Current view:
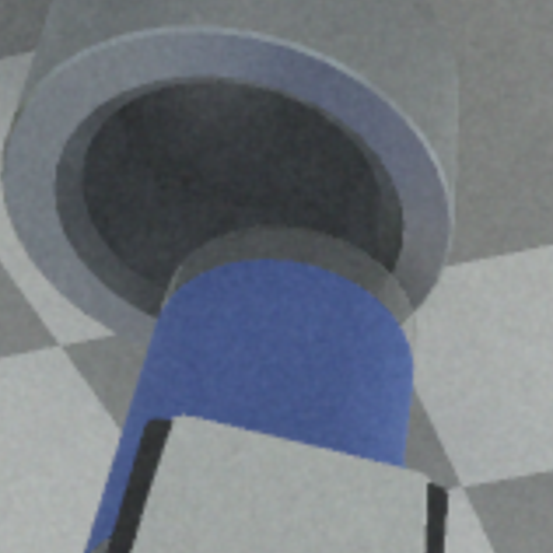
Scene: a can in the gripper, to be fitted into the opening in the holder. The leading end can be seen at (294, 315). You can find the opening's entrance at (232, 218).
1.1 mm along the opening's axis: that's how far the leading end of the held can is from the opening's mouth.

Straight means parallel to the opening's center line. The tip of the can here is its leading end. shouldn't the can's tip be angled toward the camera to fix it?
yes
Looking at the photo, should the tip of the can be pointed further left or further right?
It should be pointed further left.
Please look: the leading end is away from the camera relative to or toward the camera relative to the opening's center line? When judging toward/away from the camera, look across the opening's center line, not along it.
away
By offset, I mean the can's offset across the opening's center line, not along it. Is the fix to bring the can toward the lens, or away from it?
Toward the lens, 9.9 mm.
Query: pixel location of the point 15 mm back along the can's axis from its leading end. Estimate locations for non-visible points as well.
(272, 419)
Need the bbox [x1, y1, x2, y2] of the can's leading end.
[189, 231, 397, 392]
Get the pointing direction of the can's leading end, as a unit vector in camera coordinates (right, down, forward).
[-0.02, -0.69, 0.72]
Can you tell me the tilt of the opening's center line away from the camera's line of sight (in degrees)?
41°
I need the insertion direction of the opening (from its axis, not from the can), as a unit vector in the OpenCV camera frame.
[-0.05, -0.75, 0.66]
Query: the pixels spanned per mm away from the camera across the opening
8.2
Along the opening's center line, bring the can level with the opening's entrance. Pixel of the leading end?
(295, 307)
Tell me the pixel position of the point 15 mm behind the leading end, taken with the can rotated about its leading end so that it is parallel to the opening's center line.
(279, 429)
